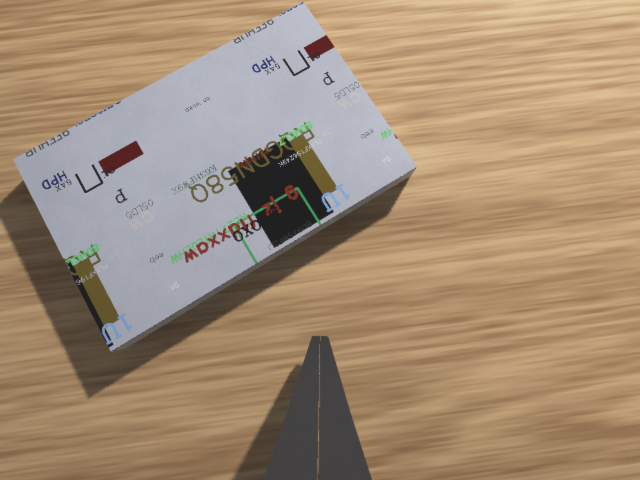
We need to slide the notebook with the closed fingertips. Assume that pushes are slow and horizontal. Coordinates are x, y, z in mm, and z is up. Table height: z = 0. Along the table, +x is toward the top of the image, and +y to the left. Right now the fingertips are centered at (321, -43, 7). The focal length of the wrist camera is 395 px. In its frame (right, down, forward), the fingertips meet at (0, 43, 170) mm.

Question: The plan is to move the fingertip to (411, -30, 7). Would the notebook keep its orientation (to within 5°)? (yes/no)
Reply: no
